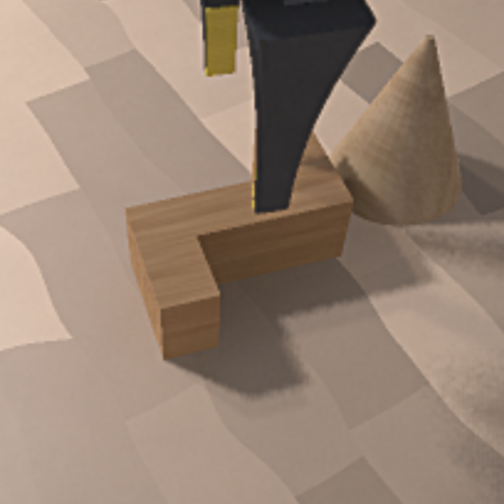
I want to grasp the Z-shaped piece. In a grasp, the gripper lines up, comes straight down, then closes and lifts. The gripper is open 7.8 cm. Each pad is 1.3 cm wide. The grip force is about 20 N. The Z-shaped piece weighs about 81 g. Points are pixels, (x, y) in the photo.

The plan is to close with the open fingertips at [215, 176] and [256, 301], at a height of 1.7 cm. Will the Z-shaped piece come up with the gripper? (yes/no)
yes
